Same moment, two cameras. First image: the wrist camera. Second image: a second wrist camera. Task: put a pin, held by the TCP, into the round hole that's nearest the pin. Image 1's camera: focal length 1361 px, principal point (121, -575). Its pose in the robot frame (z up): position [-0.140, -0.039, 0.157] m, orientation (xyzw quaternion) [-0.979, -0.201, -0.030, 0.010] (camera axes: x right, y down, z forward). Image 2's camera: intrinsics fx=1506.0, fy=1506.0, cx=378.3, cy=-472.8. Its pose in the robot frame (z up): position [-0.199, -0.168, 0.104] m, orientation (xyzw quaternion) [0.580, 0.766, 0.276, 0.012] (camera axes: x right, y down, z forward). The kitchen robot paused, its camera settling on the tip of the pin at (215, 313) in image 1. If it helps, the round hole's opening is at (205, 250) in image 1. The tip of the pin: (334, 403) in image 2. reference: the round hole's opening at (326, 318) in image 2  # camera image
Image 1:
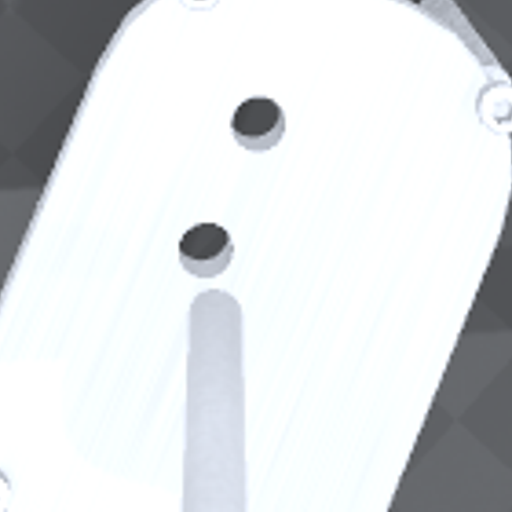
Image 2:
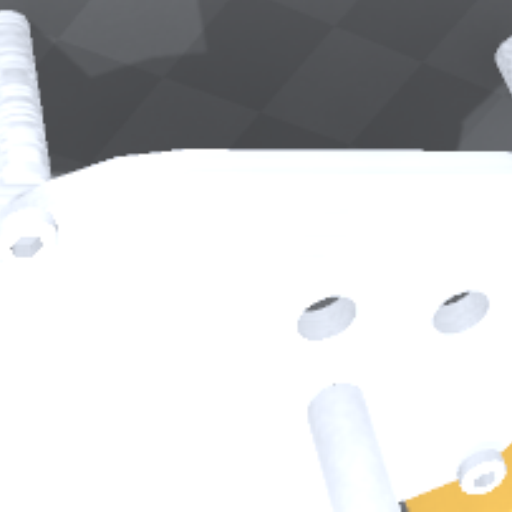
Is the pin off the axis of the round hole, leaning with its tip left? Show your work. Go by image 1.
Tip at (215, 313)
20 mm back along its center line: (214, 479)
If it were straight, that would be at (249, 475)
The difference has a component of 34.9 px left
At about 12.65 px/mm, that's 34.9 / 12.65 = 2.8 mm
Its back end leans asin(2.8 / 20) = 8° that way, so its tip points right
Answer: no
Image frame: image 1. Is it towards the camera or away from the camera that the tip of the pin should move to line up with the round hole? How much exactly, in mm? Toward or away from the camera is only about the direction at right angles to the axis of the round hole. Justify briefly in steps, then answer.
Image 1: tip at (215, 313), round hole at (205, 250)
Image 2: tip at (334, 403), round hole at (326, 318)
Let g be the gap along the axis, d the offset away from image 1's camera, and s the offset to the right in image 1
s ≈ -0.3 mm
In image 1 it looks 5.1 mm out along the axis: 0.52 g + 0.85 d = 5.1
In image 2 it looks 6.1 mm out along the axis: 0.83 g + 0.05 d + 0.55 s = 6.1
Solving: g = 7.5 mm, d = 1.4 mm
Answer: towards, 1.4 mm
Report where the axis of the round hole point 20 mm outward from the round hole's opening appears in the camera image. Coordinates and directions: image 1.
(235, 391)
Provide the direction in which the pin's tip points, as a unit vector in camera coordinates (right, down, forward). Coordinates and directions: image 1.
[0.07, -0.01, 1.00]
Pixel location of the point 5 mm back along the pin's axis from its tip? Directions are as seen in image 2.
(350, 456)
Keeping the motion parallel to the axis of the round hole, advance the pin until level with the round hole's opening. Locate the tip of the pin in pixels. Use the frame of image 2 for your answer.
(310, 323)
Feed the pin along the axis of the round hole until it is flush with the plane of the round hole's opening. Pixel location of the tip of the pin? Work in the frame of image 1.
(205, 265)
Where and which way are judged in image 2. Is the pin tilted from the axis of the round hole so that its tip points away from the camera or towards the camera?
away
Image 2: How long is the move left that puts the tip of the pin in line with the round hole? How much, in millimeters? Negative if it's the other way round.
-1.5
